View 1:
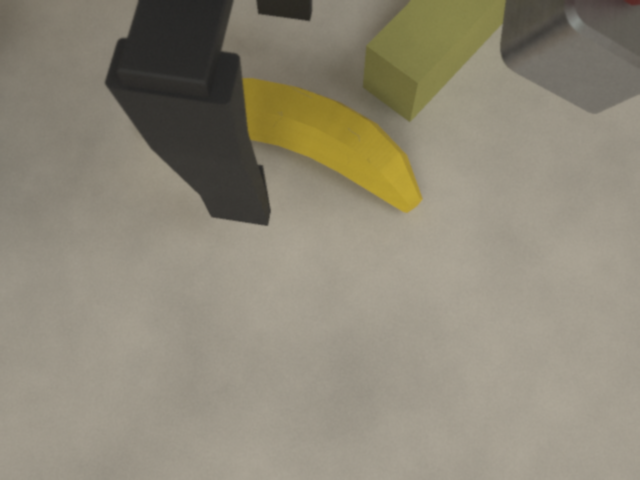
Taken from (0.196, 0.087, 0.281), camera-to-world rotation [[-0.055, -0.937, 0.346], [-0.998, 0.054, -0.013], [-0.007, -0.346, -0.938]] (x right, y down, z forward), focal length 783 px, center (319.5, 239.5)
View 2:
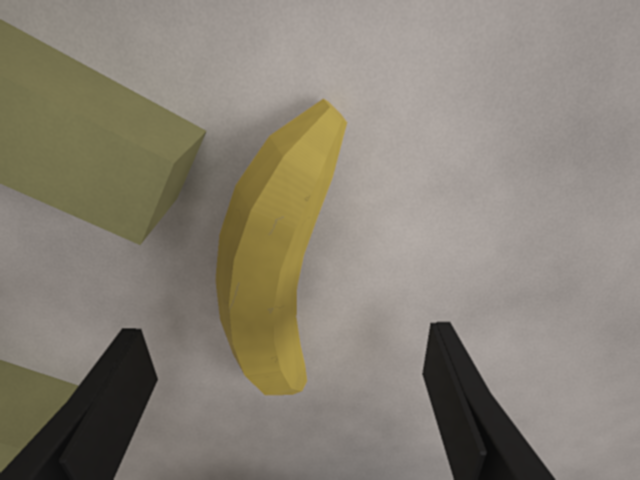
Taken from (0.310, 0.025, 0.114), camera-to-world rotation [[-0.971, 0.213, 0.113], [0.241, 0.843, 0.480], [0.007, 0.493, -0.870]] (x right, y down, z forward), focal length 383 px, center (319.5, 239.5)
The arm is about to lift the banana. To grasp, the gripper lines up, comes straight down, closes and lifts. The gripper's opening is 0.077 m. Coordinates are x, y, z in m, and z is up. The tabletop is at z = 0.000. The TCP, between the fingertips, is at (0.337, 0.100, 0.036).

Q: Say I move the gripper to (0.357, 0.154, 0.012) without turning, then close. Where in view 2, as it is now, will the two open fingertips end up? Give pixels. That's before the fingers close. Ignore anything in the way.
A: (188, 410) and (377, 407)

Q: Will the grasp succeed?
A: No.

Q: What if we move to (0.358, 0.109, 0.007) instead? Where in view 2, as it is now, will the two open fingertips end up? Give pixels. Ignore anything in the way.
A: (140, 321) and (351, 317)

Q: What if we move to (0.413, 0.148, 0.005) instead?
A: (66, 407) and (244, 404)
